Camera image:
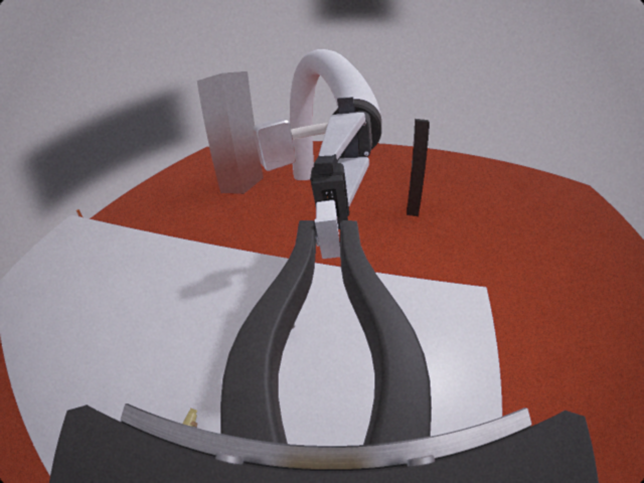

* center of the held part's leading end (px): [327, 218]
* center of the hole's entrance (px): [330, 204]
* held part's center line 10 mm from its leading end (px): [328, 231]
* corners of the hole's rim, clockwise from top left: [321, 190], [335, 188], [339, 217], [326, 219]
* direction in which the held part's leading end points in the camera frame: [-0.01, -0.68, 0.74]
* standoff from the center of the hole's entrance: 28 mm
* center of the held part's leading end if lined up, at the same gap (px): [331, 233]
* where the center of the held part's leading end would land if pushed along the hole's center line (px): [328, 191]

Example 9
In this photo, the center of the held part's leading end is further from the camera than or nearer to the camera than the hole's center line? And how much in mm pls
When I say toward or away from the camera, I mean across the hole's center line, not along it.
nearer, 9 mm

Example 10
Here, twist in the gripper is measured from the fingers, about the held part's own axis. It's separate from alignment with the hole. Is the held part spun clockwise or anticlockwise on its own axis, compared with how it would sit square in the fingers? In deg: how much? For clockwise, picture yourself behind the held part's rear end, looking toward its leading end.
anticlockwise, 7 degrees

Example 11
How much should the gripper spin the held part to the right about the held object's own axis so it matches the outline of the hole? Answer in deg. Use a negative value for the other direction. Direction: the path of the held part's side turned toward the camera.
-1
